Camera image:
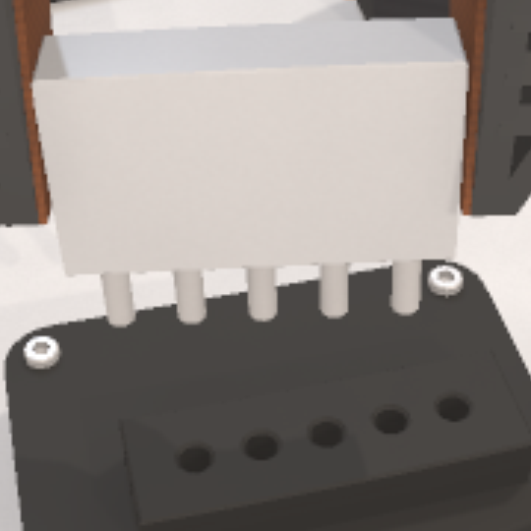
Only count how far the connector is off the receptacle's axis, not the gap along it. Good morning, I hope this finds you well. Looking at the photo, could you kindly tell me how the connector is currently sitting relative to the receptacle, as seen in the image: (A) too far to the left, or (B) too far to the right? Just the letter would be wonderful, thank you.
A
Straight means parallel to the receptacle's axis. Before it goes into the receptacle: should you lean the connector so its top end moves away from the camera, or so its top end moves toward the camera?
toward
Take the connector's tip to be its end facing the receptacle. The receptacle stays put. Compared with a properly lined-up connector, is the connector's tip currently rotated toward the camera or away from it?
The tip is rotated 3° toward the camera.
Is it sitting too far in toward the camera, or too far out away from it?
Too far out away from it
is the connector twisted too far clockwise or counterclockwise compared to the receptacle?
clockwise
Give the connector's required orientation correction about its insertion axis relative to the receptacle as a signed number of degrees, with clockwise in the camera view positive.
-12°
